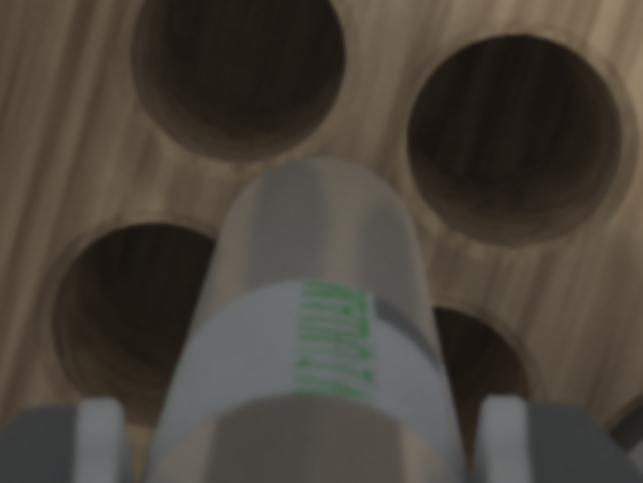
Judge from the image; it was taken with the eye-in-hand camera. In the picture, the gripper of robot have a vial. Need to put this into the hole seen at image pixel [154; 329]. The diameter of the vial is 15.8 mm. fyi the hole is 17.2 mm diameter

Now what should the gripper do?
Shift the vial 13.2 mm to the left and 6.6 mm toward the bottom of the picture. Then guide it straight in.
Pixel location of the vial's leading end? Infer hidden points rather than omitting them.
(318, 253)
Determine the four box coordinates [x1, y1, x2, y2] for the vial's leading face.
[229, 165, 407, 340]
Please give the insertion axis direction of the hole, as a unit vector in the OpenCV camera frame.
[0.03, -0.14, 0.99]
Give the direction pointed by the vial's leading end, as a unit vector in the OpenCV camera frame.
[0.01, -0.17, 0.99]
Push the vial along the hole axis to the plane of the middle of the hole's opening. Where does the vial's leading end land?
(319, 250)
